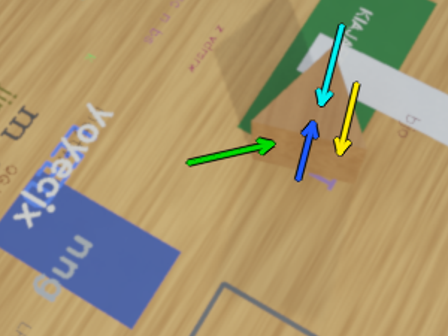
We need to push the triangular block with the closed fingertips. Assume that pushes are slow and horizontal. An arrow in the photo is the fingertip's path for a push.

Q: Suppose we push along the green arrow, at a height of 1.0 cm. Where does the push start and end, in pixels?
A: From (189, 162) to (271, 143)

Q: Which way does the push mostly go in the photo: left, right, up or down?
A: right

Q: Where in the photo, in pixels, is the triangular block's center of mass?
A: (313, 125)

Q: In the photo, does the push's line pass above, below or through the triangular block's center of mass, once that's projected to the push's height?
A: Through it

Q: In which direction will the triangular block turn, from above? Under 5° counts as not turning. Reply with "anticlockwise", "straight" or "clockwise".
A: straight
